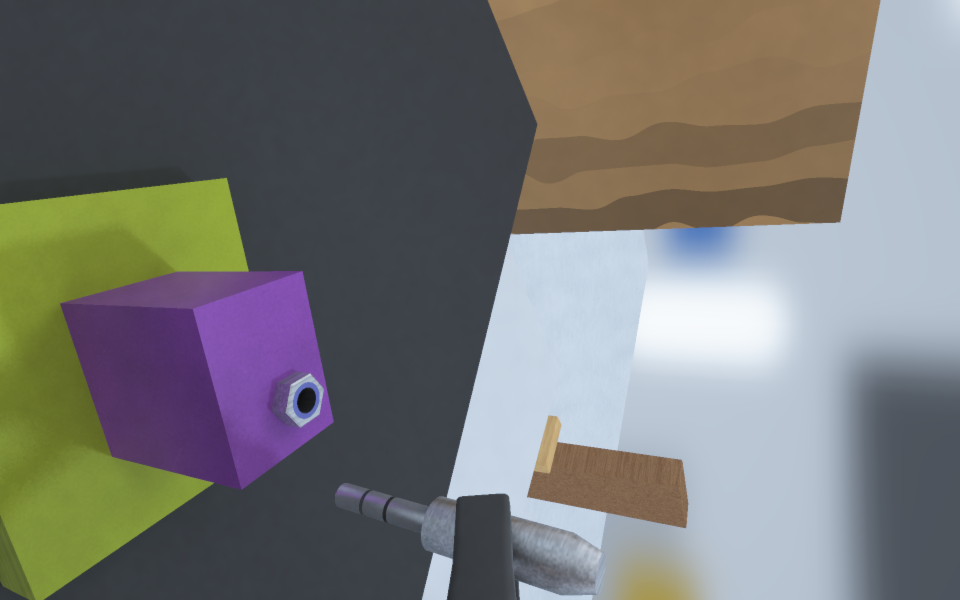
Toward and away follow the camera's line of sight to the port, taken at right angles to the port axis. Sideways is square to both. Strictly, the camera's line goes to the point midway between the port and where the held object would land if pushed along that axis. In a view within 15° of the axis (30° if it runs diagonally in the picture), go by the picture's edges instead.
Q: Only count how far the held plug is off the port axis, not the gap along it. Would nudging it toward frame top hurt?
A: No
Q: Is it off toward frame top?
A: No
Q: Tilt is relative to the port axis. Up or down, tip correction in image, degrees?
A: Down 2.8°
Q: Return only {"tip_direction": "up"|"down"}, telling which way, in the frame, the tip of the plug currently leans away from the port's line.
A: {"tip_direction": "up"}
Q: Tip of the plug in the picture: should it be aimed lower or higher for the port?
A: lower
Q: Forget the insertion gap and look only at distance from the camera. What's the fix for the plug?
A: Move it toward the camera.
